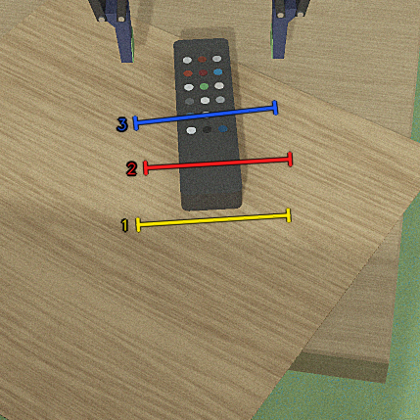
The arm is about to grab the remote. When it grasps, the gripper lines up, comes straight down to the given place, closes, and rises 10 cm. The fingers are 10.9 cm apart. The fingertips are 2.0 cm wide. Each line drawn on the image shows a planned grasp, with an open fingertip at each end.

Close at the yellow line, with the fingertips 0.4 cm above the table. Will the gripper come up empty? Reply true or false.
true
